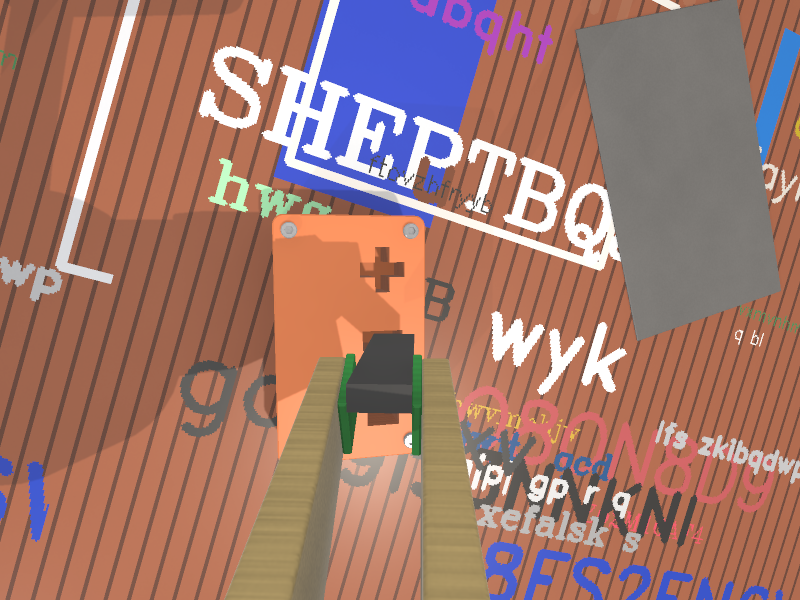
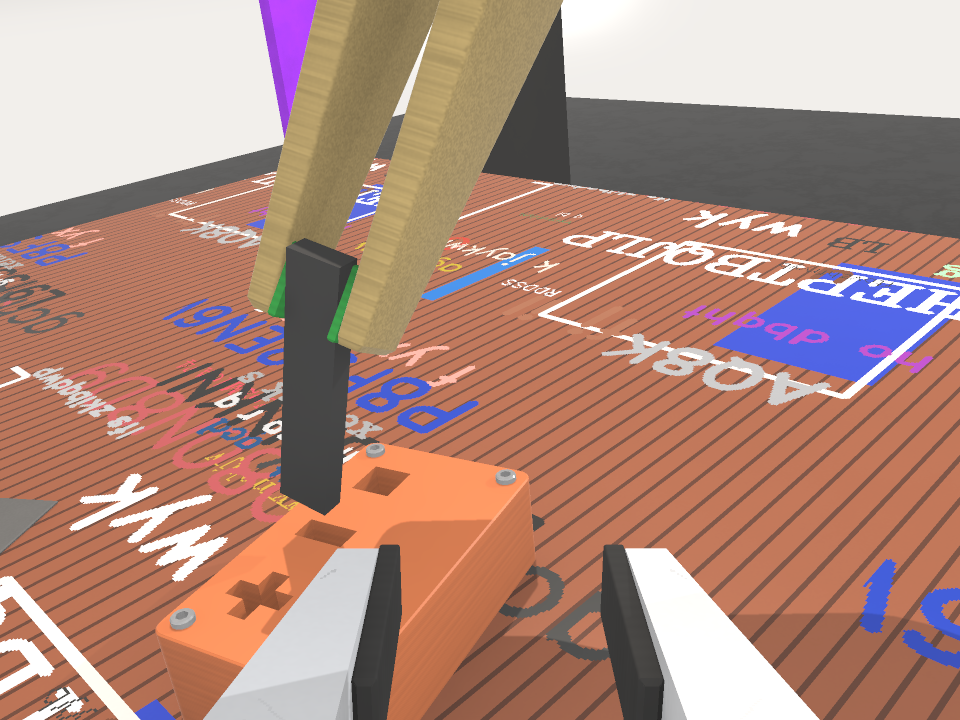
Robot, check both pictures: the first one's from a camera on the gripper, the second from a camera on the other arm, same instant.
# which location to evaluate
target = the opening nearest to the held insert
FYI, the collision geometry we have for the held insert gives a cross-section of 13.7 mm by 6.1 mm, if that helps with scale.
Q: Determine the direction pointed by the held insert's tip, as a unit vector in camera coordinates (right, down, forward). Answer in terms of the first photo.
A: [0.04, -0.09, 1.00]
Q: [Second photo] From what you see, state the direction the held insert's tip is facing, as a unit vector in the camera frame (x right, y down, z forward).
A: [-0.14, 0.84, 0.53]
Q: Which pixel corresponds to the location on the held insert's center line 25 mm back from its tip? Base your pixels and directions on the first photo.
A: (390, 357)
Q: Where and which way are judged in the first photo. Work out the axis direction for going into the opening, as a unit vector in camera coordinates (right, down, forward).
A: [-0.23, -0.09, 0.97]
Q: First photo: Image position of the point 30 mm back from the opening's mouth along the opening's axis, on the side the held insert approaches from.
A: (402, 356)
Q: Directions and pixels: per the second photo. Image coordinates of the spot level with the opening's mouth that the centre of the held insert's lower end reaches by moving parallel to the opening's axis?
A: (317, 533)
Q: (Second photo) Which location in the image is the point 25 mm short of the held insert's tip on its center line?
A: (313, 415)
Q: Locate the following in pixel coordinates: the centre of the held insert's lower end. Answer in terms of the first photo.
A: (394, 342)
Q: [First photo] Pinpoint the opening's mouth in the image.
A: (382, 340)
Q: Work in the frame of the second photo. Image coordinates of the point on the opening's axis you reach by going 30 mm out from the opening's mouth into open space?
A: (304, 429)
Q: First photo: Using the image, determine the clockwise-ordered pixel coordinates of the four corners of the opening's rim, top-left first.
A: (362, 331), (402, 330), (402, 349), (362, 351)
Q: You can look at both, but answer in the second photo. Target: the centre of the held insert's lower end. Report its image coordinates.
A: (310, 497)
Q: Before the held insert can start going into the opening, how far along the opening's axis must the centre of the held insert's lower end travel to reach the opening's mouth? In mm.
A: 10.8 mm
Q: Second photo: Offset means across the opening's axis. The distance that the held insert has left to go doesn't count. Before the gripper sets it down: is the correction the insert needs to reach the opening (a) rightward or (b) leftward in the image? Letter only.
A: a
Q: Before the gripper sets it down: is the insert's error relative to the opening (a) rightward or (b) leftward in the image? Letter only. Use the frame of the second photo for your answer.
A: b
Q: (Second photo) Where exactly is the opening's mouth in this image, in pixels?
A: (325, 532)
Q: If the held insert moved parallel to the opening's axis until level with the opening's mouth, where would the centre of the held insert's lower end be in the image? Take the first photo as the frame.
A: (387, 337)
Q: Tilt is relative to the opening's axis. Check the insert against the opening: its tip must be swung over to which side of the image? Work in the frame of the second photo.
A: Right
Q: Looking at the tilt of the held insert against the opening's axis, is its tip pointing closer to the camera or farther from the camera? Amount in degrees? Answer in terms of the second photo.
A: 11° farther
